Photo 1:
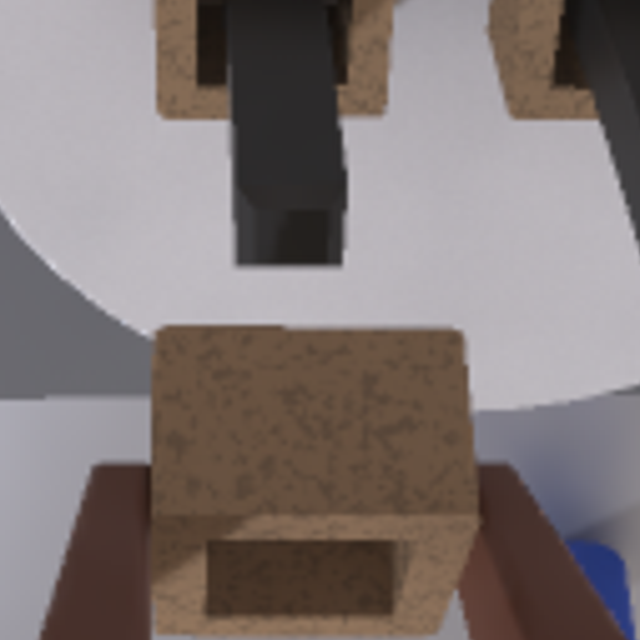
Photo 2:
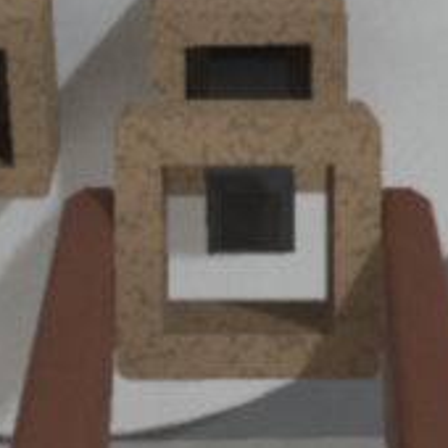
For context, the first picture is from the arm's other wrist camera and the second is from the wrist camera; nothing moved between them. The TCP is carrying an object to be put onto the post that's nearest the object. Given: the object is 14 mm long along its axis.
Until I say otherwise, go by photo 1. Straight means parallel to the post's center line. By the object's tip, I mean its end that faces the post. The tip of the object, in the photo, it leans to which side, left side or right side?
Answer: right

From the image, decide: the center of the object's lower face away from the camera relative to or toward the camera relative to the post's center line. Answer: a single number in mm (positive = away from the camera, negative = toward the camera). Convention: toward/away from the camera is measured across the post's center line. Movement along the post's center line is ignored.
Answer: 5

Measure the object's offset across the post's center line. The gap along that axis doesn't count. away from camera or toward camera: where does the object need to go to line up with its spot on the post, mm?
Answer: toward camera, 5 mm

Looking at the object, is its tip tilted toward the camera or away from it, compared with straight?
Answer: toward

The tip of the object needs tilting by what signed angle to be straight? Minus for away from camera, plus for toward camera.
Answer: -15°
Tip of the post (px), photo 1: (291, 238)
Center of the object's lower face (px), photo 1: (300, 400)
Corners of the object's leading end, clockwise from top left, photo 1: (152, 322), (466, 325), (426, 467), (155, 466)
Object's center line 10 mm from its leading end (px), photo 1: (304, 530)
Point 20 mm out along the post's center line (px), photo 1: (305, 437)
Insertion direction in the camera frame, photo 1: [0.00, -0.74, 0.68]
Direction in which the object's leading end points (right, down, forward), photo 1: [0.01, -0.89, 0.46]
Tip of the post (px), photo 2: (250, 220)
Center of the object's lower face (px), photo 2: (246, 221)
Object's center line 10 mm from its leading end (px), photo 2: (247, 242)
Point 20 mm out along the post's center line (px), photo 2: (251, 322)
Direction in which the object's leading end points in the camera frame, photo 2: [-0.01, -0.16, 0.99]
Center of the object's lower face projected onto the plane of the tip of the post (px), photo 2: (246, 167)
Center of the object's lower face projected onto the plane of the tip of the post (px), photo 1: (292, 290)
